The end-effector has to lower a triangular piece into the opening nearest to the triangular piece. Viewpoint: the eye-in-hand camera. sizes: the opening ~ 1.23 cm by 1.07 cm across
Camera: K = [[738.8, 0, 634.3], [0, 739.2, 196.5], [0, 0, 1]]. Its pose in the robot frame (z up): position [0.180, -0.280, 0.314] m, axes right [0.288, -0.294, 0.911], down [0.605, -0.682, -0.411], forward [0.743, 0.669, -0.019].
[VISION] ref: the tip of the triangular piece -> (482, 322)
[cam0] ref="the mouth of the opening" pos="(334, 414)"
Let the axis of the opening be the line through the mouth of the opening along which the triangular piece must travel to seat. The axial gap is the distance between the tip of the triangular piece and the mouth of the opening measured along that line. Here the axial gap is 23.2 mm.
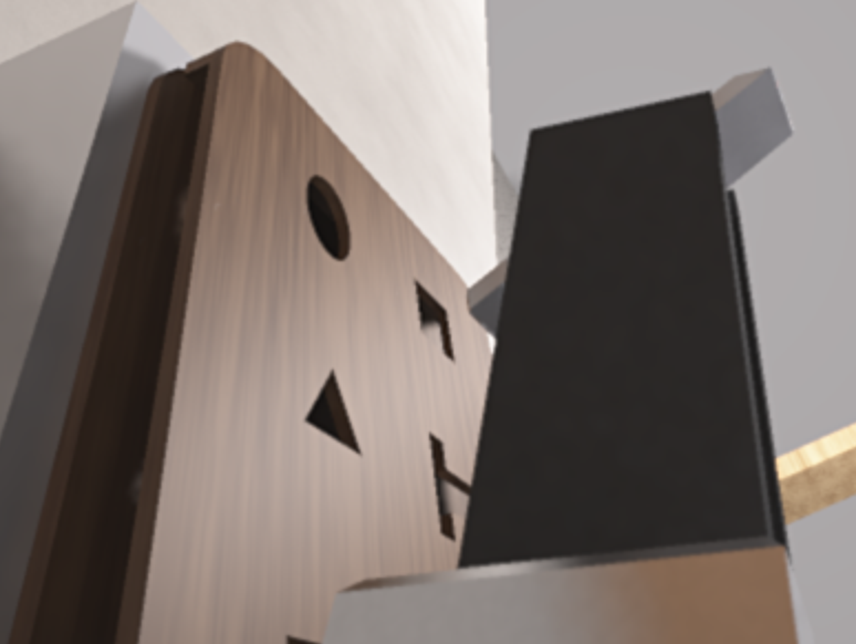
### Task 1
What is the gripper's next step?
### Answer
Swing the triangular piece's tail end 15.3 degrees toward the bottom of the picture and 9.3 degrees toward the viewer, pivoting on its tip. Turn it 6.9 degrees anticlockwise, as seen from its tail end. Move the triangular piece 2.9 mm toward the bottom of the picture and 4.1 mm away from the viewer. Then guide it straight in.
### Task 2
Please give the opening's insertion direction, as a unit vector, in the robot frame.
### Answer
[0.00, 0.00, -1.00]
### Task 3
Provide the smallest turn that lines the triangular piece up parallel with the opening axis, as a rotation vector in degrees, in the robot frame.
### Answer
[18, 2, 0]
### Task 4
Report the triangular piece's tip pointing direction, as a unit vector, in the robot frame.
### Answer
[0.04, -0.30, -0.95]
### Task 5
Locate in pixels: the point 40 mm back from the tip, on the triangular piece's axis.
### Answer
(728, 122)
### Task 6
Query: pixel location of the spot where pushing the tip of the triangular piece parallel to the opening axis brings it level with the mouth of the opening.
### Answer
(309, 399)
